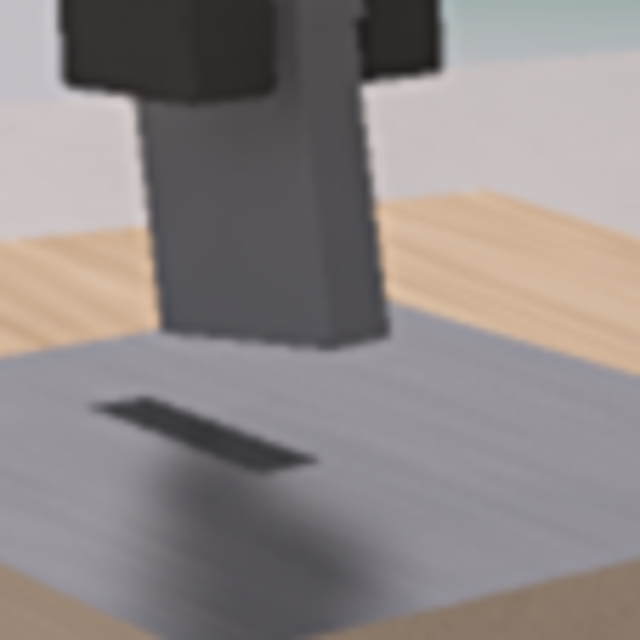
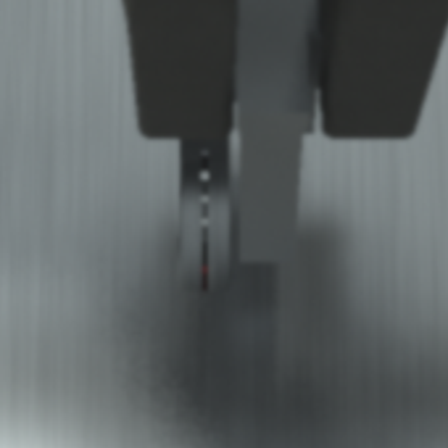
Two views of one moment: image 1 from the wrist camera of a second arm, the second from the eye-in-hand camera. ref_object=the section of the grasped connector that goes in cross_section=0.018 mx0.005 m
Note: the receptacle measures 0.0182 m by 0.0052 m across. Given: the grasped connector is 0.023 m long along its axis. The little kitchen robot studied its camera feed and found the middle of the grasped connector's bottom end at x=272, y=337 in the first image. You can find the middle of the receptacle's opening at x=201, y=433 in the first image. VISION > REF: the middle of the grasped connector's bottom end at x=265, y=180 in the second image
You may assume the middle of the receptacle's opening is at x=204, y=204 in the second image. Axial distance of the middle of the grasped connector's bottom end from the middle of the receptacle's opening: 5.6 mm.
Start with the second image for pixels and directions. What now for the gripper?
Tilt the grasped connector's tail end 9 degrees toward the camera, pivoting on its bottom. Move the grasped connector 5.8 mm left. Then push it straight in.

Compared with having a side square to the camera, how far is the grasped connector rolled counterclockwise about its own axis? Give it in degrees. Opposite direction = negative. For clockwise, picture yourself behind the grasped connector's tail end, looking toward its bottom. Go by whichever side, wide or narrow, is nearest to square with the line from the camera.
2
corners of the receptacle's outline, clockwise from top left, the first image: x=85, y=406, x=147, y=395, x=324, y=461, x=260, y=474
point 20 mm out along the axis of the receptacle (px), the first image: x=202, y=131
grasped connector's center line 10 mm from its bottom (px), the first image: x=255, y=186
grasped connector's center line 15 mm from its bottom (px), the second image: x=268, y=74
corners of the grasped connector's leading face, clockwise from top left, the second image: x=238, y=101, x=290, y=101, x=293, y=263, x=239, y=264
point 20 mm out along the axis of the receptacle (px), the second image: x=203, y=100
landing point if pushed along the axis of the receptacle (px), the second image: x=262, y=206
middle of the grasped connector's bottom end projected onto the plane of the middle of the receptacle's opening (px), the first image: x=272, y=420
